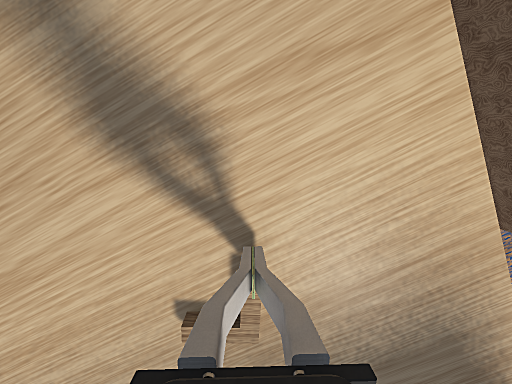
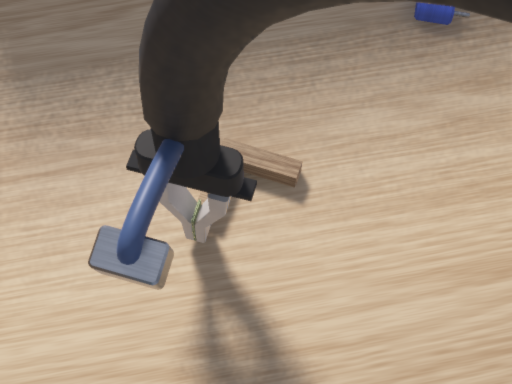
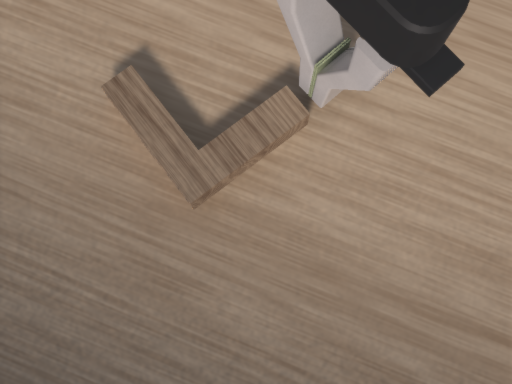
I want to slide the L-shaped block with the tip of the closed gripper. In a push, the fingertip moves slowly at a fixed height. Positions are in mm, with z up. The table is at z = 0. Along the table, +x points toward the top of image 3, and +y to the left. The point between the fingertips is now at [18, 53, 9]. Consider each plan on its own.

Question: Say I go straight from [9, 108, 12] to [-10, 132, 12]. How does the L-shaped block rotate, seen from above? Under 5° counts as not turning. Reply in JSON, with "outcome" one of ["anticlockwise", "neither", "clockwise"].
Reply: {"outcome": "anticlockwise"}

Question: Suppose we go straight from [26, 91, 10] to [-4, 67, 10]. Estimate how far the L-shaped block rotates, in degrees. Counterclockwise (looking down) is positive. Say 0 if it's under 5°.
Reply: -29

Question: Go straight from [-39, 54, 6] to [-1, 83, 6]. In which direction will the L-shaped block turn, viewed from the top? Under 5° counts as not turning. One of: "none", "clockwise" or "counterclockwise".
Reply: counterclockwise
